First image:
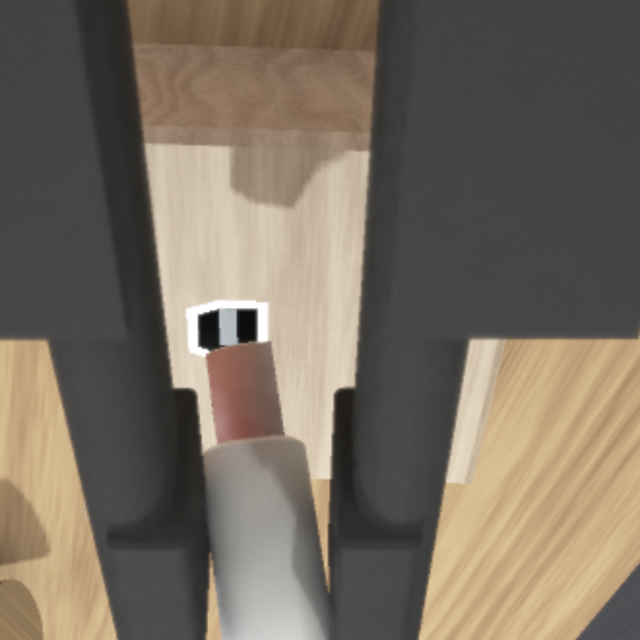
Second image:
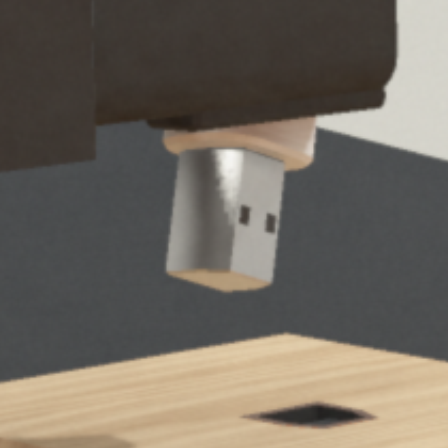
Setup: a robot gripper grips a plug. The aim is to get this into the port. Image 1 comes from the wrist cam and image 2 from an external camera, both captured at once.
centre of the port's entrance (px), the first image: (227, 331)
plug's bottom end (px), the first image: (238, 358)
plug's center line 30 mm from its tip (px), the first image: (274, 616)
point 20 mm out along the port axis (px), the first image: (219, 455)
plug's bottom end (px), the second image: (222, 281)
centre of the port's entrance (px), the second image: (315, 416)
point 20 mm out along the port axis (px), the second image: (314, 209)
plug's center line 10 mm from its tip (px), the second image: (234, 177)
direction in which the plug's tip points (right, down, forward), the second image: [-0.11, 0.97, -0.19]
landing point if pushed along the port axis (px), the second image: (223, 428)
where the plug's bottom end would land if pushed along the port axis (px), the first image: (243, 272)
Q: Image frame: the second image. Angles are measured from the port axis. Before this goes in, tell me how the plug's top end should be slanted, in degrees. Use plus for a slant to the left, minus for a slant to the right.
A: +6°
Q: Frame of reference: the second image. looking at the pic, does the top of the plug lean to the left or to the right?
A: right
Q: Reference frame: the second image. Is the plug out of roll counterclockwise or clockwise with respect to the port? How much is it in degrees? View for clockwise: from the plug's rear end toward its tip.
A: counterclockwise, 1°
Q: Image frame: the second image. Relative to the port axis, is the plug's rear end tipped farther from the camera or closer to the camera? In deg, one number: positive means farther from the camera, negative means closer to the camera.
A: 20
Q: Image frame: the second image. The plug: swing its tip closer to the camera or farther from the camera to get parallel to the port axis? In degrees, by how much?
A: farther, 20°
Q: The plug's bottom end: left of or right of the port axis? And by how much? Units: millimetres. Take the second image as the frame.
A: left, 8.7 mm
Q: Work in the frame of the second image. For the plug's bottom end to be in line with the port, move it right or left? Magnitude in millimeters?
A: right, 8.7 mm
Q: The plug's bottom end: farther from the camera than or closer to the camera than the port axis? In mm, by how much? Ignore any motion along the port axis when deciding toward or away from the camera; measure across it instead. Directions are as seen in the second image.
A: closer, 5.4 mm
